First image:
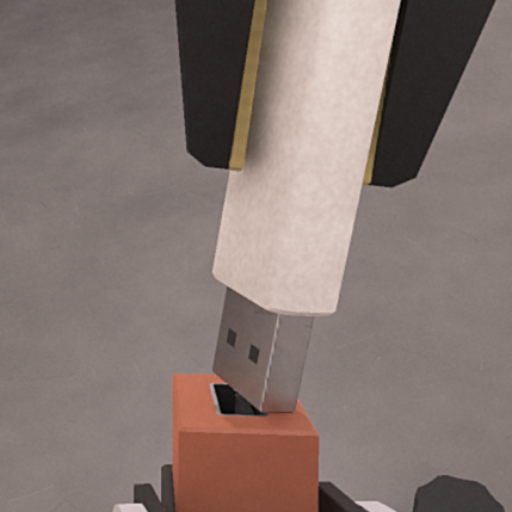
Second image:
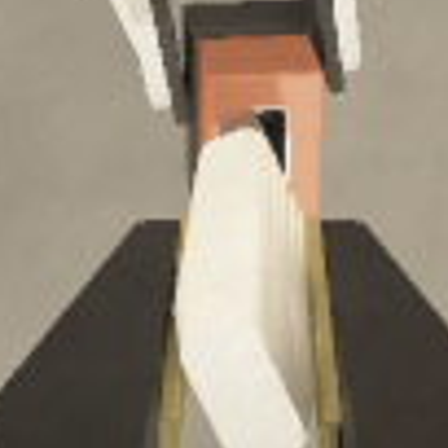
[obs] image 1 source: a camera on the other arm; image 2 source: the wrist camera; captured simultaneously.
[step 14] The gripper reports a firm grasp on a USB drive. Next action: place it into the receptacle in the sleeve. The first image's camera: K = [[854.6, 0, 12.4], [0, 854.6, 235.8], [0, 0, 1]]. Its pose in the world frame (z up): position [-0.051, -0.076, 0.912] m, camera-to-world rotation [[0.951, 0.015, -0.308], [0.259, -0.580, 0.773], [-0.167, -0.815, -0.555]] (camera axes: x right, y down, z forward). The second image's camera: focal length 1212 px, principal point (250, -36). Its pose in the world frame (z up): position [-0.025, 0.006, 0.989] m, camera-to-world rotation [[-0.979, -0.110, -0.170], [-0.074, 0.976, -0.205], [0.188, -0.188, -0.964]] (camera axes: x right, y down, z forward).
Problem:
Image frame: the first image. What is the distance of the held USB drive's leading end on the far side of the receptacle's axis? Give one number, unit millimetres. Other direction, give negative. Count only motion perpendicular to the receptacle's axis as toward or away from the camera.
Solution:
0
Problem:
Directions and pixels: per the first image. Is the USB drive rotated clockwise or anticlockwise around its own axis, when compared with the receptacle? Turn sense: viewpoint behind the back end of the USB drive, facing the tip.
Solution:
Anticlockwise
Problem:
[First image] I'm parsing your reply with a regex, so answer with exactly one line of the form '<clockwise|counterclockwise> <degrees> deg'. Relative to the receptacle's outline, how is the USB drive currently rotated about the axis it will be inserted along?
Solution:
counterclockwise 23 deg
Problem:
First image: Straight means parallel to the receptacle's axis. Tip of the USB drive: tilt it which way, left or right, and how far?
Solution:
9° to the right
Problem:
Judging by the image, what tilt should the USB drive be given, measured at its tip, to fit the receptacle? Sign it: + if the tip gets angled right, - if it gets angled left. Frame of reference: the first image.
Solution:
9°
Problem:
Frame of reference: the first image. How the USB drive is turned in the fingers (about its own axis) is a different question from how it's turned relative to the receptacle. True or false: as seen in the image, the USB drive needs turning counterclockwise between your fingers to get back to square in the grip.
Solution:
False
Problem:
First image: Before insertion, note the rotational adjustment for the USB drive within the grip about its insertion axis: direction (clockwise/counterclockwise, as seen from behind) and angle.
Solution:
Clockwise, 23°
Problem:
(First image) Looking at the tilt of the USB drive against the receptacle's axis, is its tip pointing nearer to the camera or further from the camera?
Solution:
Further
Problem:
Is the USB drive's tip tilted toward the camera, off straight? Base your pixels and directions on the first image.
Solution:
No.
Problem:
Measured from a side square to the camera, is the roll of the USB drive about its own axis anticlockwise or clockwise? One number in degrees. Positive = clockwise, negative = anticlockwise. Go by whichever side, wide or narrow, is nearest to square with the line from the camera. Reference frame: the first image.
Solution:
-33
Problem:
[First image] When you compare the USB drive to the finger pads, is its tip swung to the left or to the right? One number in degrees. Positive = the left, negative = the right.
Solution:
1
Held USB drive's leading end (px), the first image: (251, 391)
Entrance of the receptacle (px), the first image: (237, 399)
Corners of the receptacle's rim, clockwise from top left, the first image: (212, 384), (251, 385), (265, 416), (220, 414)
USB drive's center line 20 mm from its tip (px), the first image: (282, 227)
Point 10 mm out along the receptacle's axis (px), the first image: (238, 316)
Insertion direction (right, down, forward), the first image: [0.02, 0.99, 0.11]
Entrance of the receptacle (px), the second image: (266, 154)
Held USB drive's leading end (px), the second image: (255, 154)
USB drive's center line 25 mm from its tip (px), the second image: (251, 243)
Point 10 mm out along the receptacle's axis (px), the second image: (277, 192)
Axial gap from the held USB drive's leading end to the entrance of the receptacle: 1 mm
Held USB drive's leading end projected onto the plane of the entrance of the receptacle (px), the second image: (254, 150)
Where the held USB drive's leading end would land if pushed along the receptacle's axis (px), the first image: (251, 401)
